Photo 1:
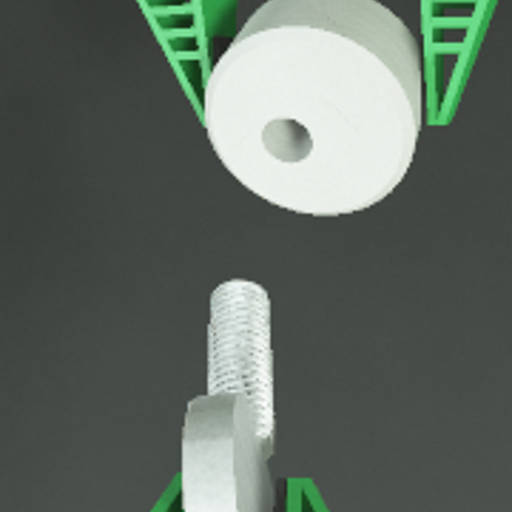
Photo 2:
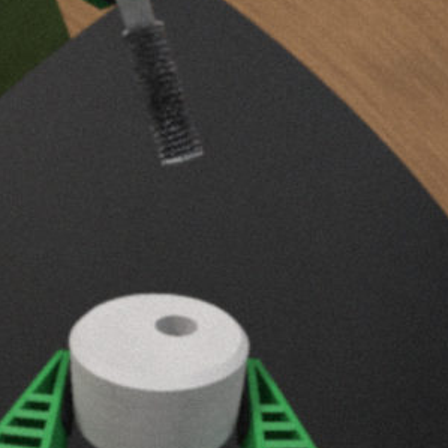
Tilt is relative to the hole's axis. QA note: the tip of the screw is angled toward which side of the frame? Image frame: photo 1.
Left

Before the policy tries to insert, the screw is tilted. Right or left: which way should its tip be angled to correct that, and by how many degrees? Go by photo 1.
Right, 17 degrees

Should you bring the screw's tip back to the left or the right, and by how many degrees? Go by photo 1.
The right, 17°

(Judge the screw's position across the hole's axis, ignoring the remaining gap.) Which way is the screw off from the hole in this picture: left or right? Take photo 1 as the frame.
right

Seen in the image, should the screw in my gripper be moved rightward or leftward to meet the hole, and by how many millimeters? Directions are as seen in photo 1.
Leftward, 4.6 mm

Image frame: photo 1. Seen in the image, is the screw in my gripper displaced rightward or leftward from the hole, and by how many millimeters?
Rightward, 4.6 mm

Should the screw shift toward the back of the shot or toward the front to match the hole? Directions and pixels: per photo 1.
Toward the front

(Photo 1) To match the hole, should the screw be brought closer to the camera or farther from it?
Closer

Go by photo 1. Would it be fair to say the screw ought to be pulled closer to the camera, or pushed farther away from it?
pulled

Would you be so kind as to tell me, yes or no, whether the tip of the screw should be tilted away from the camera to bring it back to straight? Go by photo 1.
No

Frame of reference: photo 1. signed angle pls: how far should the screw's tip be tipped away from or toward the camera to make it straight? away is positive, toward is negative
-5°

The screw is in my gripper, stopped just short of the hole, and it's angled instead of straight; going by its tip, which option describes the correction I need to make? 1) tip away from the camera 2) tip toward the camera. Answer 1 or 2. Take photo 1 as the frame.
2
